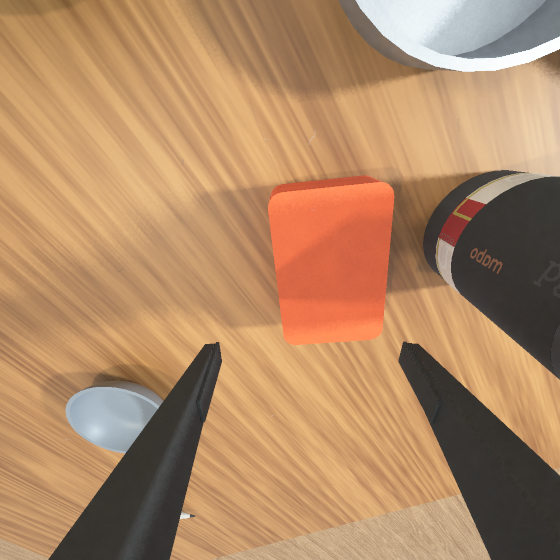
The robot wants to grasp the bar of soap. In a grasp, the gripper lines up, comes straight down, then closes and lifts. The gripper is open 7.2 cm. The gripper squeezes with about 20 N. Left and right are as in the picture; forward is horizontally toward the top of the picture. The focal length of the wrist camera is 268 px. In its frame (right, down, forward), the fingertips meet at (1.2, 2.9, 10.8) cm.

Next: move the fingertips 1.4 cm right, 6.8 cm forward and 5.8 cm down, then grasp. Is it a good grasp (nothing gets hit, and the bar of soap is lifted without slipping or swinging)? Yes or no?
No
